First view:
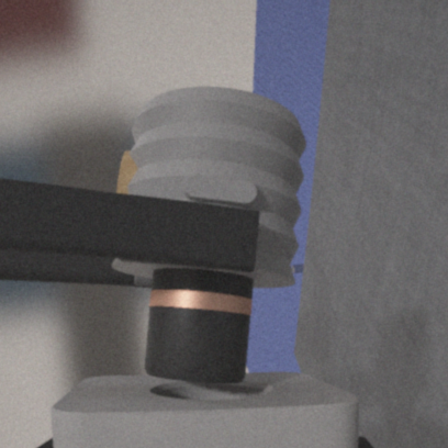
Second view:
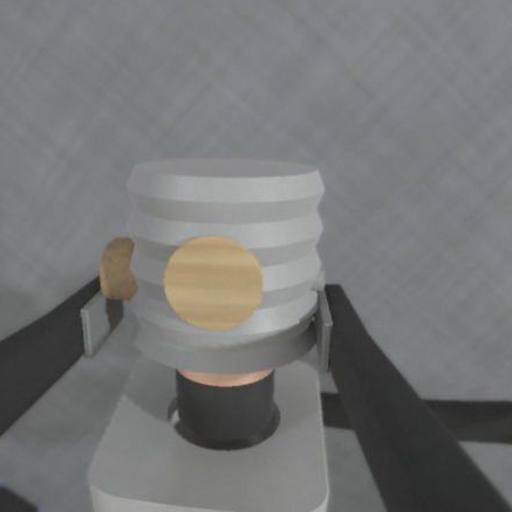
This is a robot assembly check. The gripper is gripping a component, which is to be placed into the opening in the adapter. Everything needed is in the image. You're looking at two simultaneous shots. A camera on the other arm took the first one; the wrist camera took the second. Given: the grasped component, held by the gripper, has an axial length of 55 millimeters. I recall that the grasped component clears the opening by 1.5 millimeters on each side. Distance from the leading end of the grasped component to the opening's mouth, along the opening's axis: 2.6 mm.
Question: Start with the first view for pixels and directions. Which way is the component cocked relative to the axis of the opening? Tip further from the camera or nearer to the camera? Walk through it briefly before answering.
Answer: If it were straight, the component would be seen about 82° from end-on
It's seen about 85° from end-on
Its tail end leans 85 - 82 = 3° further from the camera, so its tip points nearer to the camera
Answer: Nearer
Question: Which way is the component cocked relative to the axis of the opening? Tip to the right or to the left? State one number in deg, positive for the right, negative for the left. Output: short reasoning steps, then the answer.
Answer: Tip at (194, 377)
50 mm back along its center line: (218, 144)
If it were straight, that would be at (195, 139)
The difference has a component of 23.0 px to the right
At about 4.67 px/mm, that's 23.0 / 4.67 = 4.9 mm
Its tail end leans asin(4.9 / 50) = 6° that way, so its tip points to the left
Answer: -6
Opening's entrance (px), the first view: (211, 388)
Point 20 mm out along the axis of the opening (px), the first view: (210, 292)
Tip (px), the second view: (225, 414)
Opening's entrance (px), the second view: (223, 413)
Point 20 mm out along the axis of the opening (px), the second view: (225, 341)
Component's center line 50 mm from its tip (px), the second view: (225, 191)
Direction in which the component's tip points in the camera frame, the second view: [-0.02, 1.00, 0.09]
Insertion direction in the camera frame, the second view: [-0.06, 0.98, 0.20]
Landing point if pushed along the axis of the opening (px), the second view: (225, 423)
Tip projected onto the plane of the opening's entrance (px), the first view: (194, 389)
